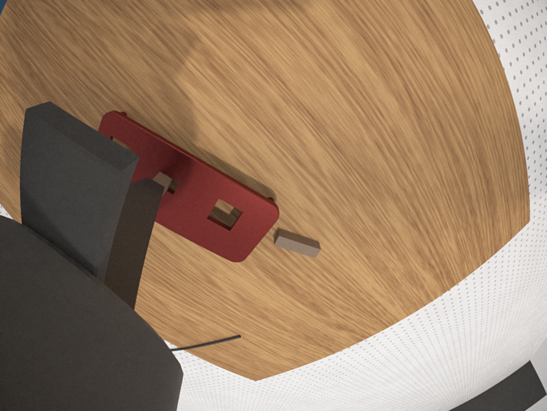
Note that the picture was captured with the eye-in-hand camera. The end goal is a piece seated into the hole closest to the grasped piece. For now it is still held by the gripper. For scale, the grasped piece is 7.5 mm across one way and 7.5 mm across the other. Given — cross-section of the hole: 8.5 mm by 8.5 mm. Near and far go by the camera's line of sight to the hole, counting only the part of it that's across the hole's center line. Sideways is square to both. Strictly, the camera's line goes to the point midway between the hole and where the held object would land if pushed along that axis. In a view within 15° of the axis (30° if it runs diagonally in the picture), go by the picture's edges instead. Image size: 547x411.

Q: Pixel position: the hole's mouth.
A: (169, 184)

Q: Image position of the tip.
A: (163, 181)

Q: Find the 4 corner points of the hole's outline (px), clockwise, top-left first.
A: (165, 173), (179, 182), (173, 194), (159, 186)

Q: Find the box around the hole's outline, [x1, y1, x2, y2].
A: [159, 173, 179, 194]

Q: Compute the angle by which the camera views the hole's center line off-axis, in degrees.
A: 33.4°

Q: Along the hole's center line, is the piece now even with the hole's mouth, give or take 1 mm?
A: Yes

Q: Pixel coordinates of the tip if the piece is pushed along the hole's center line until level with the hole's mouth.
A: (163, 181)

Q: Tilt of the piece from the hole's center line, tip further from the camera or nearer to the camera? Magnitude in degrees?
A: Can't tell exactly from this view: probably between 12.0° nearer and 18.0° further. I'd look again from closer, or from another side.

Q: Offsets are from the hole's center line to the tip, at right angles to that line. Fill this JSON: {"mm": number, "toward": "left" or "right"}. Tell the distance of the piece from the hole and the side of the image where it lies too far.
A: {"mm": 3.5, "toward": "left"}

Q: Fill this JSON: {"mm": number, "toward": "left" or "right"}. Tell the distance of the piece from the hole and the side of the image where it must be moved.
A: {"mm": 3.5, "toward": "right"}

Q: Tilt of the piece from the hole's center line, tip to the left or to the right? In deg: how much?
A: Can't tell exactly from this view: probably between 20.0° left and 10.0° right. I'd look again from closer, or from another side.
